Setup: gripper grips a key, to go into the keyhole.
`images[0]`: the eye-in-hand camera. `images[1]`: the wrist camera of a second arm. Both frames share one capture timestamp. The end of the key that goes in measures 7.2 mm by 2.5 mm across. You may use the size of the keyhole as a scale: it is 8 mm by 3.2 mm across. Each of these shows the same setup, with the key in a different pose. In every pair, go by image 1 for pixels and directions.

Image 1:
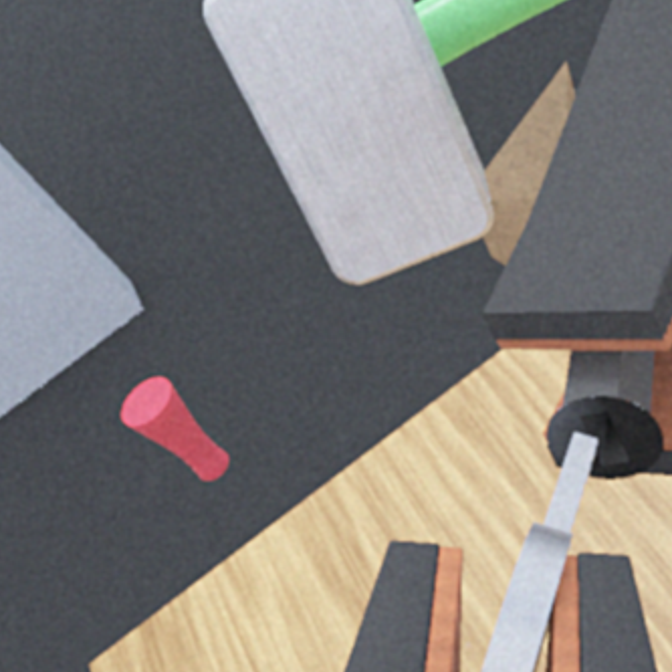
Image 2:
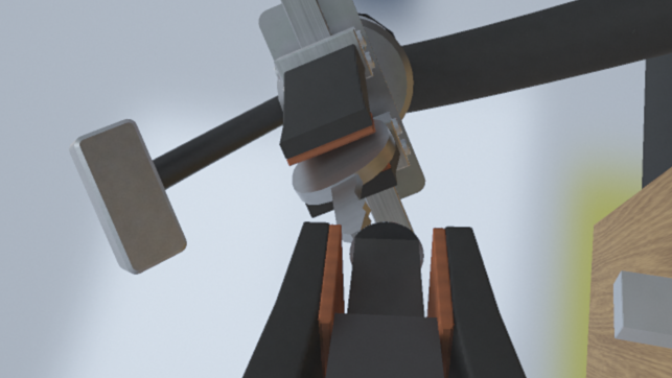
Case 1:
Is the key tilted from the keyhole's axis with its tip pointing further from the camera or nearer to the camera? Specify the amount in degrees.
further, 7°

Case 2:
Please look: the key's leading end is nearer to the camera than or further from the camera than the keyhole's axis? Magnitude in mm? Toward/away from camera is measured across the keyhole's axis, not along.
nearer, 4.8 mm

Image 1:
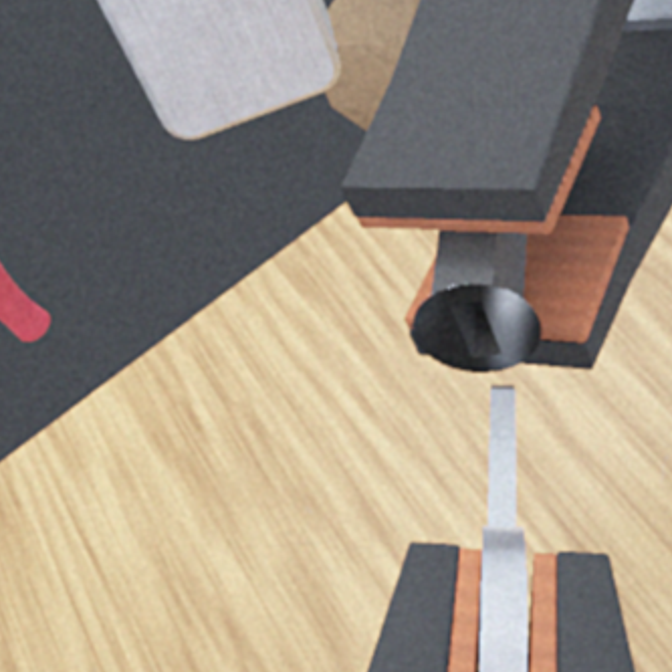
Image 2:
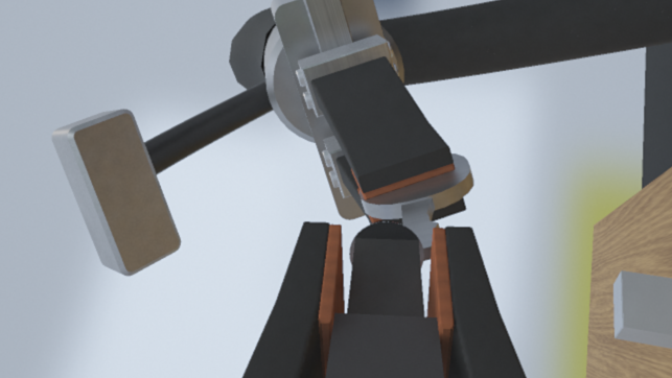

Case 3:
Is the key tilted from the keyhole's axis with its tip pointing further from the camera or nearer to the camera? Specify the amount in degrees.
further, 2°

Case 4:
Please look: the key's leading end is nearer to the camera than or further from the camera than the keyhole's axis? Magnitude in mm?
further, 6.6 mm

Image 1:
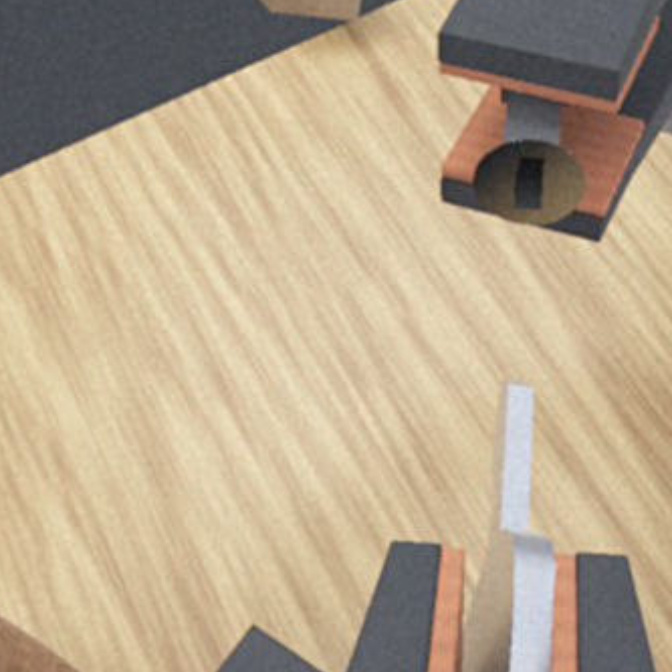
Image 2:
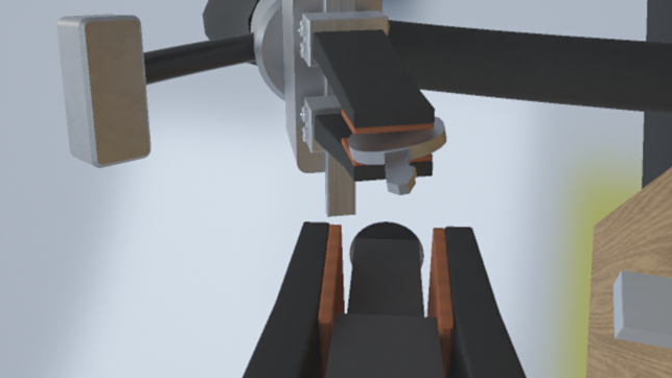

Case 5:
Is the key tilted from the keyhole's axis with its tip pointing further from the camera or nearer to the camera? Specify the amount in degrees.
further, 2°

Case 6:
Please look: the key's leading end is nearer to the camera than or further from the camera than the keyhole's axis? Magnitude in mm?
further, 3.6 mm
